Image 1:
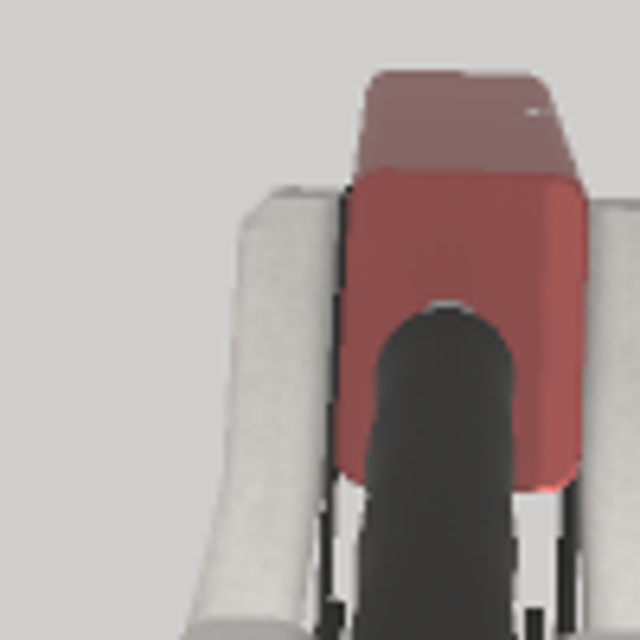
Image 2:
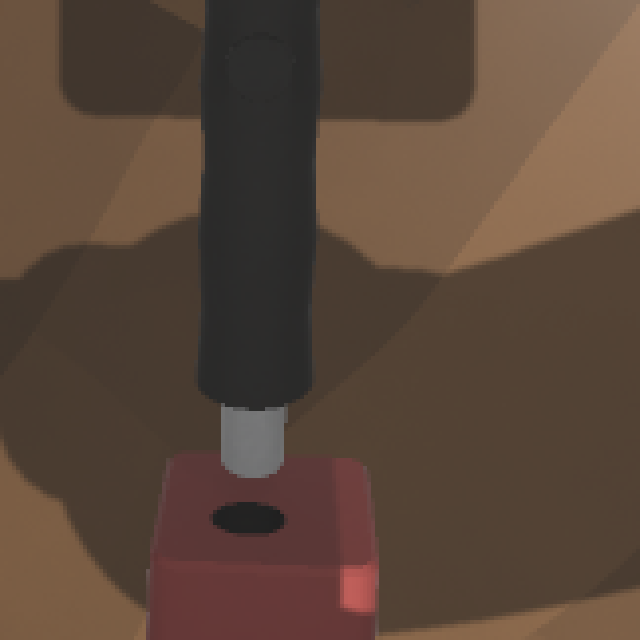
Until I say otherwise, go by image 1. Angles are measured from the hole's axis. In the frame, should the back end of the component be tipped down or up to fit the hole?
up
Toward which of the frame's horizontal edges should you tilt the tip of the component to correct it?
Toward the bottom edge
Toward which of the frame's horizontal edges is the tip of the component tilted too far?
Toward the top edge
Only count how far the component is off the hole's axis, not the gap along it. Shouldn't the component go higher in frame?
No
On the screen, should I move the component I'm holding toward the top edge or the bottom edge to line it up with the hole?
bottom
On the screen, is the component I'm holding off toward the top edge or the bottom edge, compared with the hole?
top
